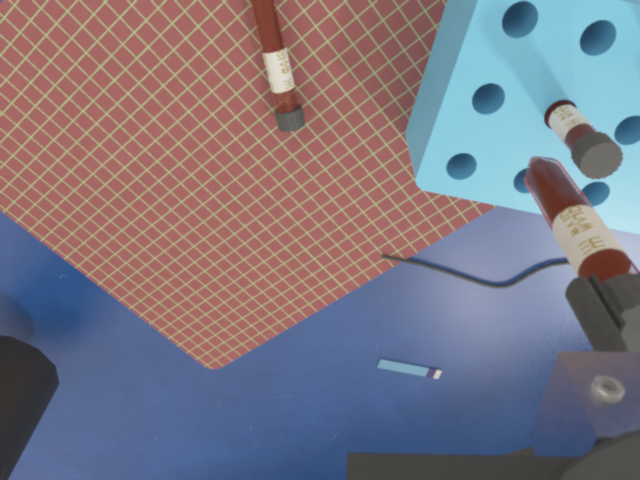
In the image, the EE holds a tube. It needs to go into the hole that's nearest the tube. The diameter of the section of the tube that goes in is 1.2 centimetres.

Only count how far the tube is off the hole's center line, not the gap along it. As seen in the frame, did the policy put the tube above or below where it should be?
Above
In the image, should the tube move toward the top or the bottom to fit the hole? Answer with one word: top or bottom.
bottom
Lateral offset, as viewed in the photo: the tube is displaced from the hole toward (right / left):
Right
